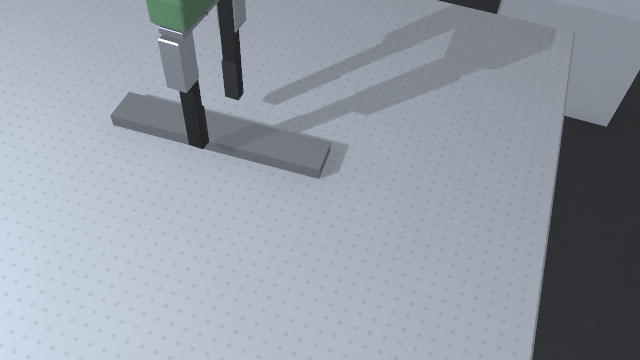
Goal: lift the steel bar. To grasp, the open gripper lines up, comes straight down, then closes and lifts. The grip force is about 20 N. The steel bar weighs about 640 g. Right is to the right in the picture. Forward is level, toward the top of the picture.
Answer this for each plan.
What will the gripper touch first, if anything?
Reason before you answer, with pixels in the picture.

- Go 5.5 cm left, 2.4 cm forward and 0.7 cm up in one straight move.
Path of the gripper's tip: (217, 118) to (157, 91)
Height above the table: 2.4 cm to 3.1 cm
Nothing is in the way.
Answer: Nothing
